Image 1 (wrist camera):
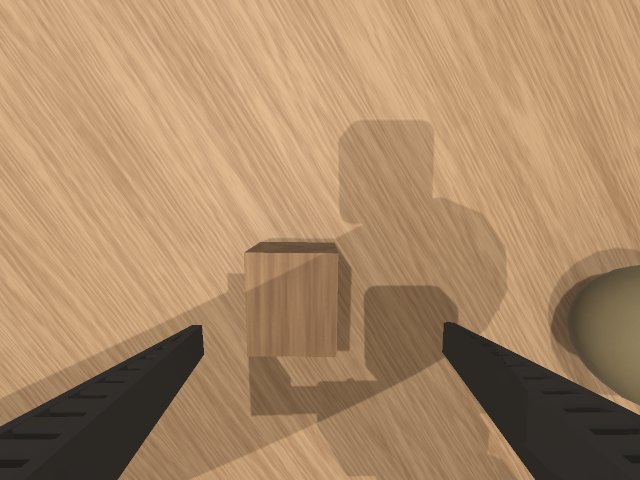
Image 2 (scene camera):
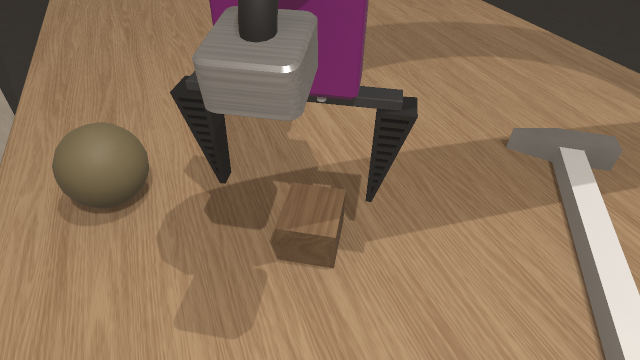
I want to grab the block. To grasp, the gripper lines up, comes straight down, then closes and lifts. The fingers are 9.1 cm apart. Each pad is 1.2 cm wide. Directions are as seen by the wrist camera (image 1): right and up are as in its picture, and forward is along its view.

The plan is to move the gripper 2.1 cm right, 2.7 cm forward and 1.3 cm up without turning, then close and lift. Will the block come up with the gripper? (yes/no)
no
